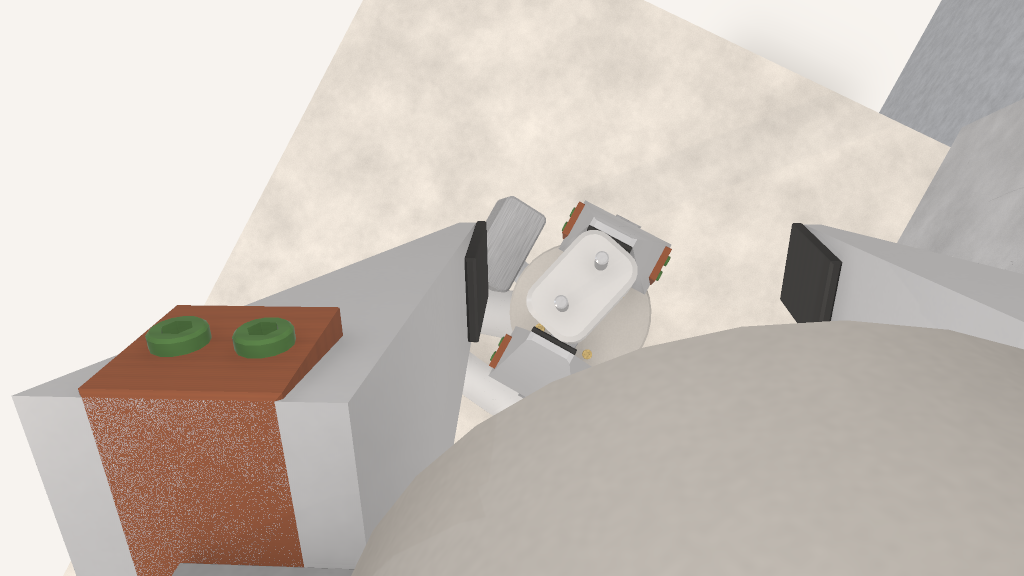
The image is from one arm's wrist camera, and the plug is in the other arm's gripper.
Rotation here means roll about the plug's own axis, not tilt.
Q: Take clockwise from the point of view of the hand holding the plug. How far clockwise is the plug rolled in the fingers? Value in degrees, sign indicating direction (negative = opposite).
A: -14

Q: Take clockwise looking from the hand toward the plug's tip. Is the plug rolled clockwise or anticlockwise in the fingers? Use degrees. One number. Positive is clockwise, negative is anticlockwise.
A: -14
